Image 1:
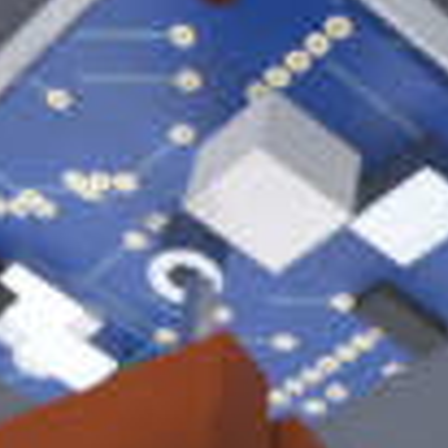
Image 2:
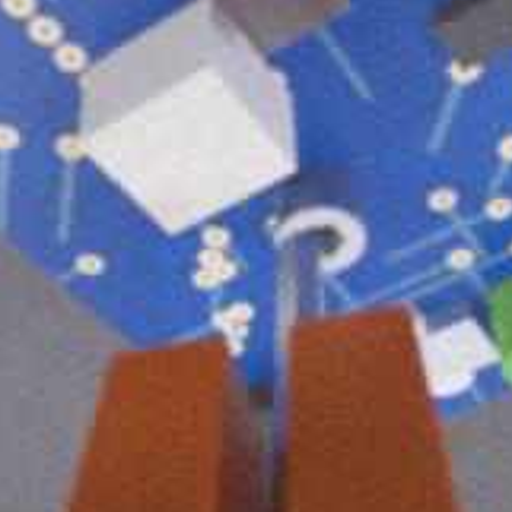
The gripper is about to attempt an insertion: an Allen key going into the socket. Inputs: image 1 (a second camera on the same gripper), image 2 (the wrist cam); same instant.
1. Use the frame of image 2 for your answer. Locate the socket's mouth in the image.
(320, 241)
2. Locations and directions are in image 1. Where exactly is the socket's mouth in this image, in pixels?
(185, 277)
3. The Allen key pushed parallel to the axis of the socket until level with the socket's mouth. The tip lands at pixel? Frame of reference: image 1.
(206, 261)
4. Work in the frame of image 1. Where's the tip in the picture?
(200, 284)
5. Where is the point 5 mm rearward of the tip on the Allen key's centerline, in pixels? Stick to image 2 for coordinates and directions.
(300, 289)
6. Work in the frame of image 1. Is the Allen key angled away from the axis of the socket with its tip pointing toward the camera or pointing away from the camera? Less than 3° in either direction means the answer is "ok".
Away
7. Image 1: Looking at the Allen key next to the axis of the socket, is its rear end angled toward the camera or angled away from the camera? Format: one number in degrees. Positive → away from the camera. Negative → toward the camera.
-7
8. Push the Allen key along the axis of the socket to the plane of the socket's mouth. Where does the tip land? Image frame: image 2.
(298, 216)
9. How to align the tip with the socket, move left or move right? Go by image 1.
Left
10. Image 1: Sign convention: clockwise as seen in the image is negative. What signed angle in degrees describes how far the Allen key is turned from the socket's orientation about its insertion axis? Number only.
-24
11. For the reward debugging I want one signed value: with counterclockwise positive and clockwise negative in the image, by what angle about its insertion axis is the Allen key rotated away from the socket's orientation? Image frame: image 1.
-24°
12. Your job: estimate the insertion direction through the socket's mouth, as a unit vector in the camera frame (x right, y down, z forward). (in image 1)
[0.10, -0.62, 0.78]
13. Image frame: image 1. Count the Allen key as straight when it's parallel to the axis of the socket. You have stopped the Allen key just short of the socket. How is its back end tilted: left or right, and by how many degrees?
Right, 6°
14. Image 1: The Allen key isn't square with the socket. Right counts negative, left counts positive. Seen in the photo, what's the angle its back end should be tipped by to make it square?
6°
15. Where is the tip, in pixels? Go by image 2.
(300, 246)
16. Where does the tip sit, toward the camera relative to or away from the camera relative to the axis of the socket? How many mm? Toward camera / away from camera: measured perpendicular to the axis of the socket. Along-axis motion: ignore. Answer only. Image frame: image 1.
Toward, 2.7 mm
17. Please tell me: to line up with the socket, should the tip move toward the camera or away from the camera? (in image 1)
Away
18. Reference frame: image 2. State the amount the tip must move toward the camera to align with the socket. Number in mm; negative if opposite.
-2.7
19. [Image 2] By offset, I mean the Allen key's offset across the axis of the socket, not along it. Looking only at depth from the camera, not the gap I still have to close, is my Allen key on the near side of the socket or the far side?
It's on the near side.
